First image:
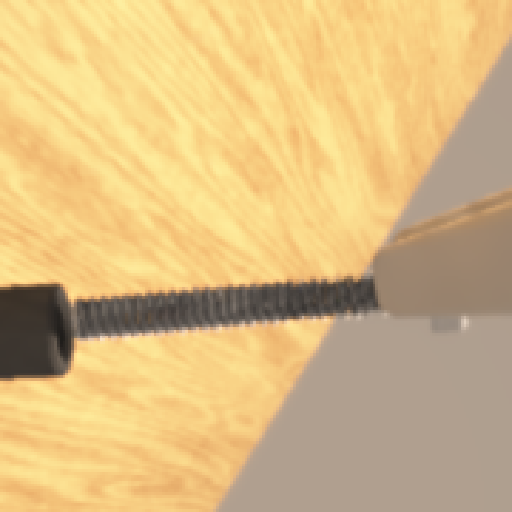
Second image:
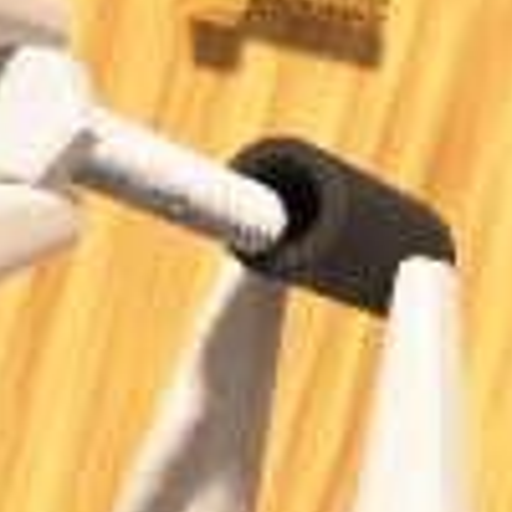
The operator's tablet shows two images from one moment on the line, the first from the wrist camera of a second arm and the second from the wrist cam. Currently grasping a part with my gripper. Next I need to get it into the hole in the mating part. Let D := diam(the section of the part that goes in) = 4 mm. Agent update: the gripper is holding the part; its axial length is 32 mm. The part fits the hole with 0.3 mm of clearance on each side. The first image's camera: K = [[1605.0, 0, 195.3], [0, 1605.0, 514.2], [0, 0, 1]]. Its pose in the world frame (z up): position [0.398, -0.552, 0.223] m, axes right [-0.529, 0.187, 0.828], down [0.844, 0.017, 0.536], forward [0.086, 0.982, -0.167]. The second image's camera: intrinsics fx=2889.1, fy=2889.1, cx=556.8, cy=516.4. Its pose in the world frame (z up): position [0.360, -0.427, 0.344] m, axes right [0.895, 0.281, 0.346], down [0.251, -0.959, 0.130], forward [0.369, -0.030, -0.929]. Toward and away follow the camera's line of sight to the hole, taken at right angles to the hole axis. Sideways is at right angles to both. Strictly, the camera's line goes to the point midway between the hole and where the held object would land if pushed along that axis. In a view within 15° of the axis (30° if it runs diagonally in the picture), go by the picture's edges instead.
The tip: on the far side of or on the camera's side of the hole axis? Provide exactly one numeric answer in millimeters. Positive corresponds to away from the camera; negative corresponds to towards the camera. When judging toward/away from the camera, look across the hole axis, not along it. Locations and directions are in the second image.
0.4

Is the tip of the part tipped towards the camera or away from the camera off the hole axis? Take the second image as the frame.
Towards

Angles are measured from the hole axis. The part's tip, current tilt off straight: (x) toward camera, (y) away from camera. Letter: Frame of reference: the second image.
x

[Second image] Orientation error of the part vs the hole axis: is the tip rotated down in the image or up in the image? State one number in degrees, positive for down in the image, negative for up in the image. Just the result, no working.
0

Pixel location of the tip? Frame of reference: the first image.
(76, 320)

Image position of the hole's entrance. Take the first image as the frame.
(64, 330)

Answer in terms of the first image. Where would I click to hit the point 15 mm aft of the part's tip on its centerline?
(252, 304)

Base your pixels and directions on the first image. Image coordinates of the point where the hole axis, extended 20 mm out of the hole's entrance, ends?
(296, 318)

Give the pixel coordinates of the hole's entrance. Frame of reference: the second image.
(277, 204)

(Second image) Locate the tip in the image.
(253, 220)

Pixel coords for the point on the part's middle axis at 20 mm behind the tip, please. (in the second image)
(115, 158)

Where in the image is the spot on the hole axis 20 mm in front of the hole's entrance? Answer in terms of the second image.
(155, 150)

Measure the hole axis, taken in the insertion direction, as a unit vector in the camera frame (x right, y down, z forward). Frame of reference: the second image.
[0.21, 0.03, 0.98]

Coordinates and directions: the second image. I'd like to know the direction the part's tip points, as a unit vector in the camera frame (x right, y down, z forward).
[0.24, 0.06, 0.97]

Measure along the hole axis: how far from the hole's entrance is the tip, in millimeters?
1.5 mm

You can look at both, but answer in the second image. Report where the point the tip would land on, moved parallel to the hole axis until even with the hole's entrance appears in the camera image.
(261, 223)

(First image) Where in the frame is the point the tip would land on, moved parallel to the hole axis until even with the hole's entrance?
(59, 321)

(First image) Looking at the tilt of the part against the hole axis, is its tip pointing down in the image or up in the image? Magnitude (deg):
2° down

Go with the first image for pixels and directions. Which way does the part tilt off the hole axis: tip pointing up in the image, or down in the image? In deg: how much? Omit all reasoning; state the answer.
2° down

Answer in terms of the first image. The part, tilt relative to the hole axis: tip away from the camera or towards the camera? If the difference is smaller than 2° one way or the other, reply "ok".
ok

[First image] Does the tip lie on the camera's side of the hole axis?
Yes
